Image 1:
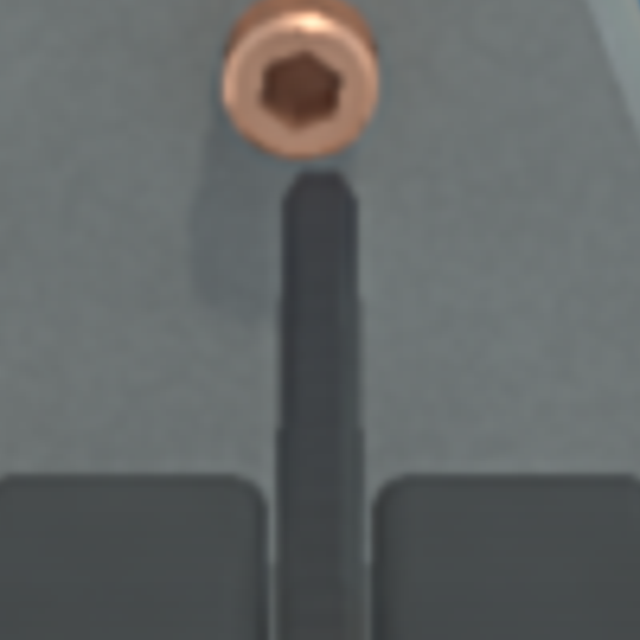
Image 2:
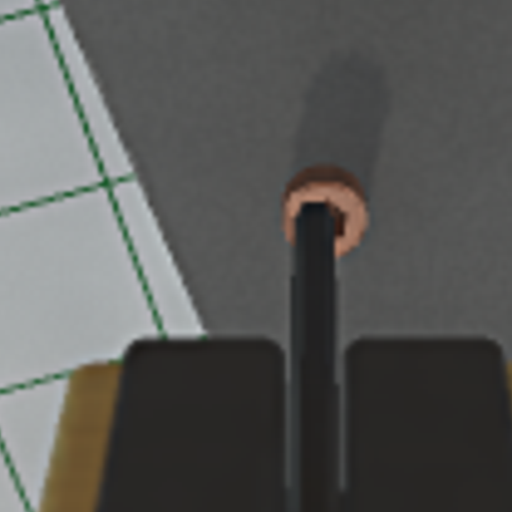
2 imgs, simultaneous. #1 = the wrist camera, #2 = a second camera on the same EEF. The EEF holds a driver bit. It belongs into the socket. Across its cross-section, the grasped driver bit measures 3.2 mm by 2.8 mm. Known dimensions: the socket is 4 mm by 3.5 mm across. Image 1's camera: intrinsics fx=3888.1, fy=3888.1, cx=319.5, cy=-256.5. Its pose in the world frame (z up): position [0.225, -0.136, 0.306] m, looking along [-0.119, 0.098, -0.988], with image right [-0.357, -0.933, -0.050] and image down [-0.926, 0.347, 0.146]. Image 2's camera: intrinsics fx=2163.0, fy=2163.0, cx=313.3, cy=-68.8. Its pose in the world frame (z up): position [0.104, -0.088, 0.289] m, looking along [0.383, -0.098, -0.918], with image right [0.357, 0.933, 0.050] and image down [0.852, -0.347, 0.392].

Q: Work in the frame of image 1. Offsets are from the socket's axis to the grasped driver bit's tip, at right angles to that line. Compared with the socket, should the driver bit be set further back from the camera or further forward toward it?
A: Further forward
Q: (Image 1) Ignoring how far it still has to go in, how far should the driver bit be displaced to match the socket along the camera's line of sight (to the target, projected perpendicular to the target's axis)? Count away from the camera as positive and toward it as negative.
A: -3 mm
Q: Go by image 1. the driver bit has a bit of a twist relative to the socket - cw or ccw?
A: cw
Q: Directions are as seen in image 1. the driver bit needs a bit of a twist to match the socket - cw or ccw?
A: ccw
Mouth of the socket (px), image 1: (300, 90)
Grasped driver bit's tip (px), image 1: (319, 196)
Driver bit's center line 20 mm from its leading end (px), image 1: (319, 398)
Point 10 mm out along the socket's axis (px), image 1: (299, 176)
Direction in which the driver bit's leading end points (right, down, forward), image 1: [0.00, -0.27, 0.96]
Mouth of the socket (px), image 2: (324, 222)
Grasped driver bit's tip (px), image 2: (313, 218)
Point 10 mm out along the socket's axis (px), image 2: (325, 275)
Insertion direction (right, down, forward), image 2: [0.00, -0.27, 0.96]
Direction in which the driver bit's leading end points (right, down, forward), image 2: [0.00, -0.27, 0.96]
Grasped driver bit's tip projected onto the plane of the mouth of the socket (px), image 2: (313, 190)
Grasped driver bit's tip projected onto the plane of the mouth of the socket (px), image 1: (319, 149)
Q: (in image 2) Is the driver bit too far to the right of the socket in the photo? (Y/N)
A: N
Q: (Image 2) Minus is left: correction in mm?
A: 1 mm
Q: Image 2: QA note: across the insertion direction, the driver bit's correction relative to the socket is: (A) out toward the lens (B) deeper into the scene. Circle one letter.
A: B
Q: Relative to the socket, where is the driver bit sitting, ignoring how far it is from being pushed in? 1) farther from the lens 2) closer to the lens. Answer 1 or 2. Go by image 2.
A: 2
